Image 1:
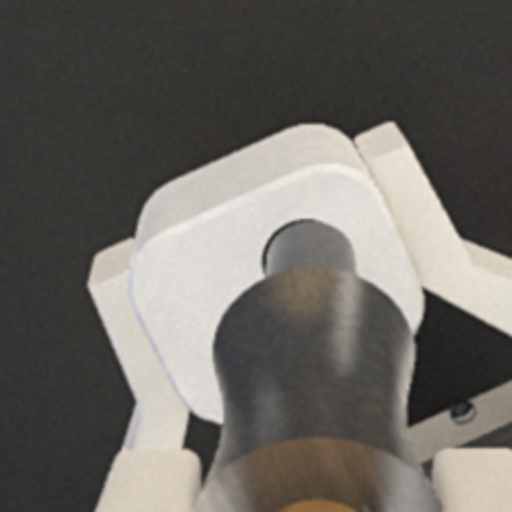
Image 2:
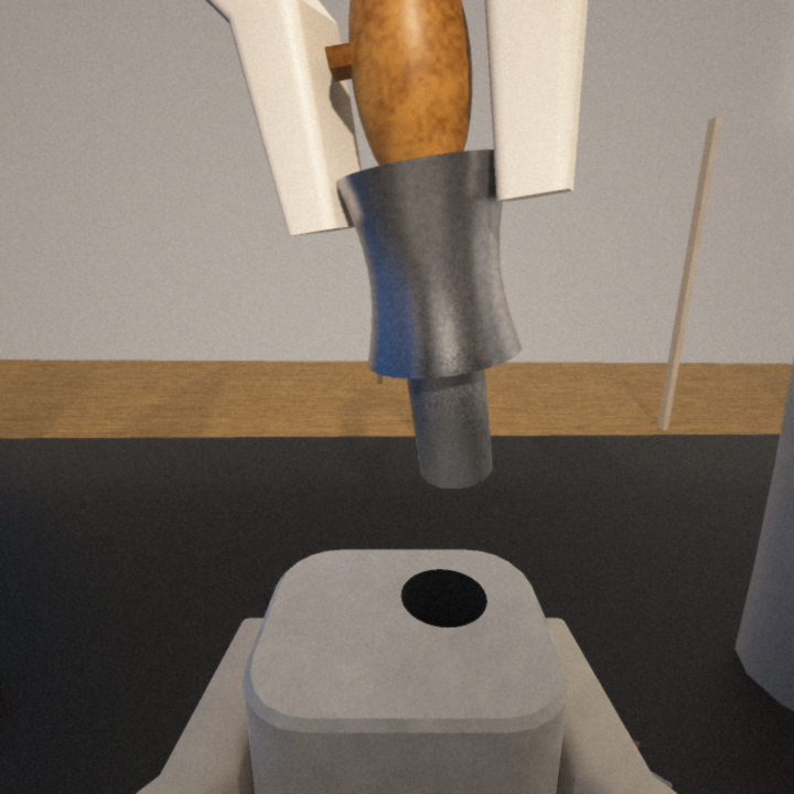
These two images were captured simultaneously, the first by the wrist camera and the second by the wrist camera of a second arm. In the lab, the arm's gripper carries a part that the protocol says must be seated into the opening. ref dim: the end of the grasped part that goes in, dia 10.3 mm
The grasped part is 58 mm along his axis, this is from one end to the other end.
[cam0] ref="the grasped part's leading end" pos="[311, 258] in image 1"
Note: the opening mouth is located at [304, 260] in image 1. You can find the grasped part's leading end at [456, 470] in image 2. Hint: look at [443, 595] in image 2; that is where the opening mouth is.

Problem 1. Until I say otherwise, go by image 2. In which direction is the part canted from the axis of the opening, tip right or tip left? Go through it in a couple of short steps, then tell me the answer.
Tip at [456, 470]
50 mm back along its center line: [409, 58]
If it were straight, that would be at [470, 69]
The difference has a component of 59.2 px left
At about 9.06 px/mm, that's 59.2 / 9.06 = 6.5 mm
Its rear end leans asin(6.5 / 50) = 7° that way, so its tip points right
=> right
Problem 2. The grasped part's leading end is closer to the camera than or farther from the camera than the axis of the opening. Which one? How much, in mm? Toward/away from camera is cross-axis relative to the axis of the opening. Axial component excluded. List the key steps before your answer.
Image 2: tip at [456, 470], opening at [443, 595]
Image 1: tip at [311, 258], opening at [304, 260]
Let g be the gap along the axis, d the offset away from image 2's camera, and s the offset to the right in image 2
s ≈ 1.2 mm
In image 2 it looks 16.7 mm out along the axis: 0.79 g + 0.62 d - 0.01 s = 16.7
In image 1 it looks -0.1 mm out along the axis: 0.42 g - 0.91 d - 0.05 s = -0.1
Solving: g = 15.5 mm, d = 7.2 mm
=> farther, 7.2 mm
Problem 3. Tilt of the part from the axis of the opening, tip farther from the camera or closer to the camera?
farther
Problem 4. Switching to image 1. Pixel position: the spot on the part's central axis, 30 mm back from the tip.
[315, 453]
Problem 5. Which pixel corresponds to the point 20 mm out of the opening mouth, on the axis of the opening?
[322, 334]
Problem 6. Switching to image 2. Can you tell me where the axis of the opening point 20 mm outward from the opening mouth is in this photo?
[447, 460]
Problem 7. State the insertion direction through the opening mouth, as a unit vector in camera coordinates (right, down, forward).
[0.00, 0.97, 0.25]
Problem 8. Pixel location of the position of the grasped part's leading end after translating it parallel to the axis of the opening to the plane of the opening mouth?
[452, 564]
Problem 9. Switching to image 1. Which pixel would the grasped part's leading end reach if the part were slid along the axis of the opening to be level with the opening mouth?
[298, 209]
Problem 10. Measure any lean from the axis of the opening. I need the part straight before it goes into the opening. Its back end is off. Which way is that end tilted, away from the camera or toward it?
Away from the camera.
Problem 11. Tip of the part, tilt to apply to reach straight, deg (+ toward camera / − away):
-7°
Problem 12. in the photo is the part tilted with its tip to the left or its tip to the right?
right
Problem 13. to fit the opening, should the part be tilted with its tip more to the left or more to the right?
left
